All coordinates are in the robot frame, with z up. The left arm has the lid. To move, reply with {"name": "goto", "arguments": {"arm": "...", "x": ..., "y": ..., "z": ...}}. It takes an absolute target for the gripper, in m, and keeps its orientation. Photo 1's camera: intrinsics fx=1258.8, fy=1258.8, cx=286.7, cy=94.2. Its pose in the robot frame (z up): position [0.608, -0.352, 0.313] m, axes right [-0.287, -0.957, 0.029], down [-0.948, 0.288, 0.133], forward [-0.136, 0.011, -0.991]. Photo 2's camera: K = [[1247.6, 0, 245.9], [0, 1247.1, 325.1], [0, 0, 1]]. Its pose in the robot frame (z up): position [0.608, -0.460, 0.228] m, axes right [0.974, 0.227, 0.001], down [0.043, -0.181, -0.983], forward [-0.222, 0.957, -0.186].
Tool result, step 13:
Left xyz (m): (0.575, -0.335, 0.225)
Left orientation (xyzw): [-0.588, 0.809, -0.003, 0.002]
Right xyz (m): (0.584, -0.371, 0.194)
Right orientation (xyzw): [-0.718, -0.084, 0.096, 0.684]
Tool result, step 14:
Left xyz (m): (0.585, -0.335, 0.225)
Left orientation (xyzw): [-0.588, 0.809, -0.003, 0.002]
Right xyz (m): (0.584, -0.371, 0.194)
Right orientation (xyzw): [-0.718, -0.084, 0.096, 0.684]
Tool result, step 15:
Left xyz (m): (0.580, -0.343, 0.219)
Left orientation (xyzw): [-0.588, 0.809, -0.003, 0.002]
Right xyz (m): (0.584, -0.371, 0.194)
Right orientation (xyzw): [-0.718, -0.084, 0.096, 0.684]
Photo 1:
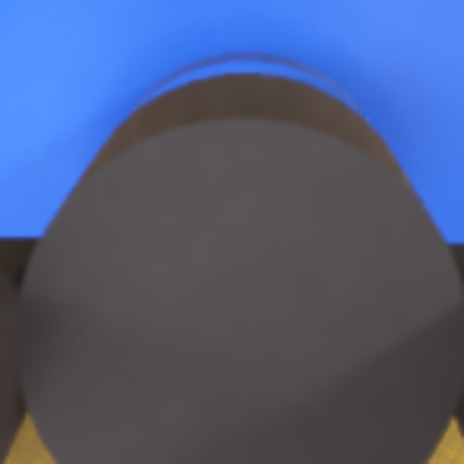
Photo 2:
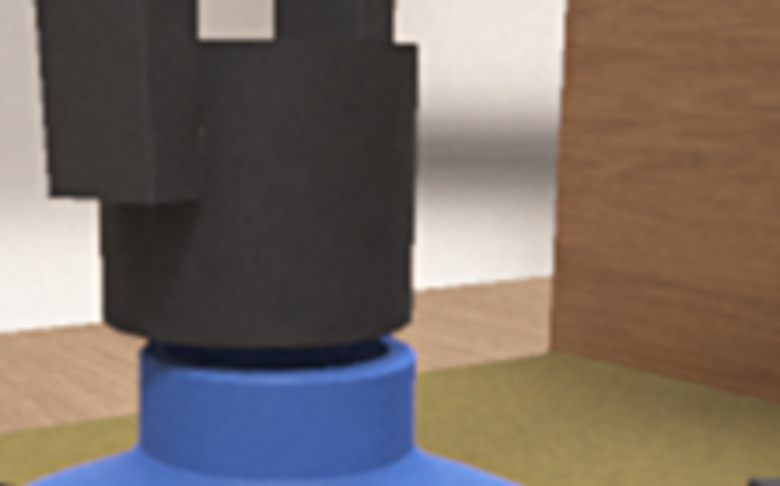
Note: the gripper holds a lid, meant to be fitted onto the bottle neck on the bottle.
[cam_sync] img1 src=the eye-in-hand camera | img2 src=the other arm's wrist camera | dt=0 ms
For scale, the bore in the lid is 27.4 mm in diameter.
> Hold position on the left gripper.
{"name": "goto", "arguments": {"arm": "left", "x": 0.580, "y": -0.343, "z": 0.219}}

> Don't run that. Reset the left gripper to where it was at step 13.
{"name": "goto", "arguments": {"arm": "left", "x": 0.575, "y": -0.335, "z": 0.225}}

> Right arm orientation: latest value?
[-0.718, -0.084, 0.096, 0.684]
